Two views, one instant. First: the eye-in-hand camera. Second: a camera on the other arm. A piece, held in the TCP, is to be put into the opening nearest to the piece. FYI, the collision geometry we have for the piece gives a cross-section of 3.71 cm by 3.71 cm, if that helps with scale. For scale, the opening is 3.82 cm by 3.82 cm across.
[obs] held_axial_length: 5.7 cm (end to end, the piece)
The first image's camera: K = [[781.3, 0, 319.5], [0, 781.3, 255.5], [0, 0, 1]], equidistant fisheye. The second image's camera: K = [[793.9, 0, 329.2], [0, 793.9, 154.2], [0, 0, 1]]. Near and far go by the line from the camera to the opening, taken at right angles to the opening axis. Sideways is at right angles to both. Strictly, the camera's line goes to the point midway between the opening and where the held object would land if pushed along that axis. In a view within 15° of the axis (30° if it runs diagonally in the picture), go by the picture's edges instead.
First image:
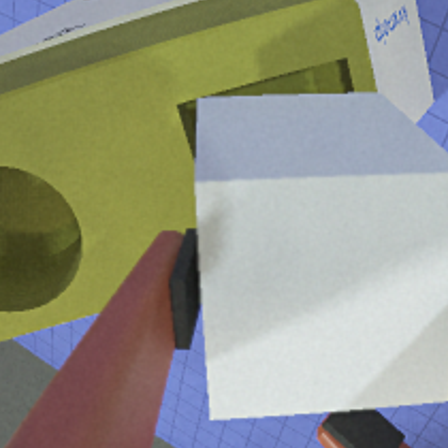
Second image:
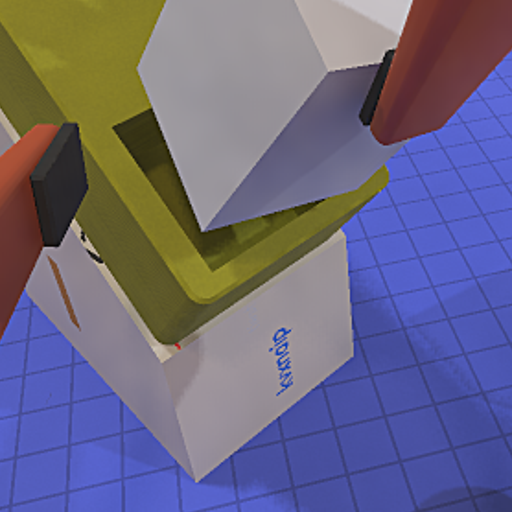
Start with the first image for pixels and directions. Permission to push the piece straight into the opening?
No. Swing the piece's rear end 6° away from the camera, pivoting on its leading end. Roll it 14° counterclockwise, as seen from its rear end. Then slide it straight in.
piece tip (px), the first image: [290, 182]
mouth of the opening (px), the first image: [282, 159]
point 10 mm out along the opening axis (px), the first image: [288, 176]
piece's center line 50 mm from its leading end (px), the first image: [327, 282]
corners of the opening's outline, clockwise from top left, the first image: [176, 104], [346, 57], [380, 210], [224, 254]
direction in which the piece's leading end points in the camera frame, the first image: [-0.14, -0.39, 0.91]
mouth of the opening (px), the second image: [232, 158]
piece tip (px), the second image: [250, 130]
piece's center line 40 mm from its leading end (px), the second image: [331, 17]
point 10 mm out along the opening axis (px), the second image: [244, 139]
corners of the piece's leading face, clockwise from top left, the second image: [136, 68], [289, 46], [357, 189], [202, 232]
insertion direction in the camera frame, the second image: [-0.36, 0.41, 0.84]
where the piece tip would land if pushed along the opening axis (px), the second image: [233, 158]
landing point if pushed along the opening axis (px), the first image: [282, 158]
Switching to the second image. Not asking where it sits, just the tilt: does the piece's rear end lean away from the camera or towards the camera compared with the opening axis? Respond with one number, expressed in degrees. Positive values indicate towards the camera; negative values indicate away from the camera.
-5
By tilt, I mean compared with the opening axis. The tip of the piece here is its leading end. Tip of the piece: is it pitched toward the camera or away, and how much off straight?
Toward, 5°
